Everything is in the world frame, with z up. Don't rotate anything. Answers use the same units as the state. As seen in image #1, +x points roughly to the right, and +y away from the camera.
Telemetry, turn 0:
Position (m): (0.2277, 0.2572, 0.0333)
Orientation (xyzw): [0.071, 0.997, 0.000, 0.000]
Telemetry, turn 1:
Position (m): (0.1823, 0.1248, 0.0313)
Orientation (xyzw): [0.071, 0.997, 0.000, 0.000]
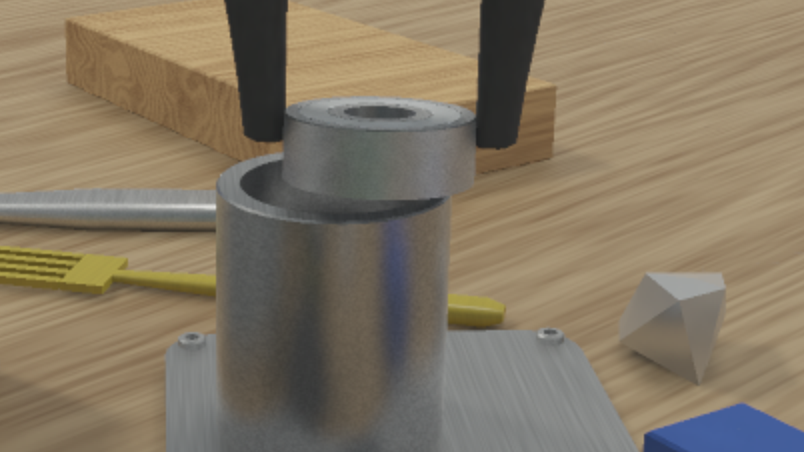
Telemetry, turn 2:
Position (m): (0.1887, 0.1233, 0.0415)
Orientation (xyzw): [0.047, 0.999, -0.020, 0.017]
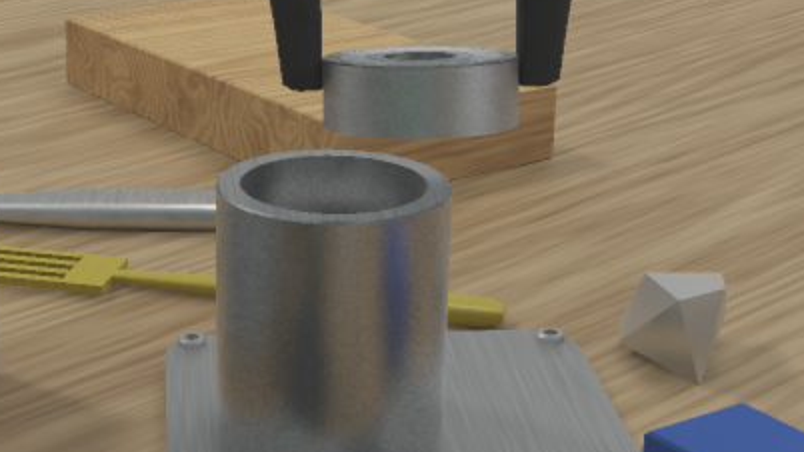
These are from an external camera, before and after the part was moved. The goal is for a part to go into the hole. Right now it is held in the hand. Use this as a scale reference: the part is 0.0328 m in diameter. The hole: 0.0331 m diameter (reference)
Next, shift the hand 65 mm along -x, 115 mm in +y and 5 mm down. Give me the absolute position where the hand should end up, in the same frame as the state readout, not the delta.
(0.1237, 0.2383, 0.0365)
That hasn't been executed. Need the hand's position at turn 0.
(0.2277, 0.2572, 0.0333)
